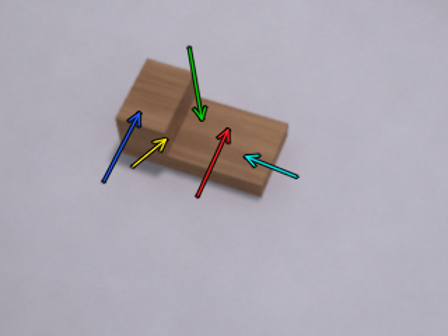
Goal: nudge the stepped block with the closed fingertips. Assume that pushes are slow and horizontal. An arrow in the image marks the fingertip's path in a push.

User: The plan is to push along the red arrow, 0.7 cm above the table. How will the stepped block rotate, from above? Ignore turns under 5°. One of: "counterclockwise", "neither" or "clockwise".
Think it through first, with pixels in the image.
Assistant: The push goes from (197, 196) to (227, 129).
In the image, it goes mostly up.
The center of mass is at (187, 126). Projected to the push's height, it's at (187, 132).
The push's line passes right of the center of mass.
Pushing up, right of the center of mass, turns it counterclockwise.
Answer: counterclockwise
